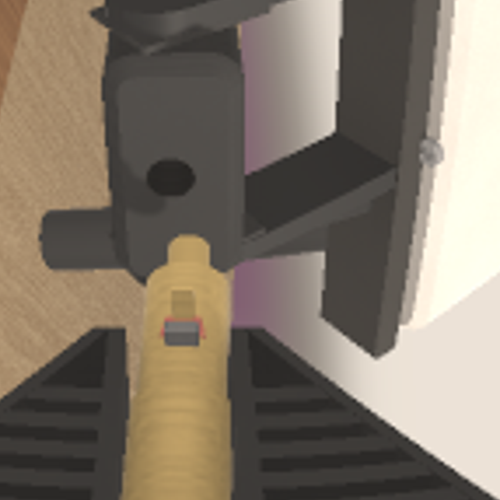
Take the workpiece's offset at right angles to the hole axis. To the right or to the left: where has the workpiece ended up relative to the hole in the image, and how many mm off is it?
To the right, 2 mm

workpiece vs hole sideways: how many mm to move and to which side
2 mm, left

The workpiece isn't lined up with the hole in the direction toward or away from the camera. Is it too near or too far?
Too far

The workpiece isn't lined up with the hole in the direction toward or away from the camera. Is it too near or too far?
Too far

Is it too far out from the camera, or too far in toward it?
Too far out from the camera, 7 mm.

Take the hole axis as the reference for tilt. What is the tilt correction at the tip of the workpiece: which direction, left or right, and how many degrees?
Left, 3°

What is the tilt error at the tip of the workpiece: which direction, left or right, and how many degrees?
Right, 3°

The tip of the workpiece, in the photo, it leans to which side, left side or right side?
right

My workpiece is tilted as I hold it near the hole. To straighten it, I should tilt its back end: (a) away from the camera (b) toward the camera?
b

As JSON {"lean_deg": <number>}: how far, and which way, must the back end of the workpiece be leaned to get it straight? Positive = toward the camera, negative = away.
{"lean_deg": 8}
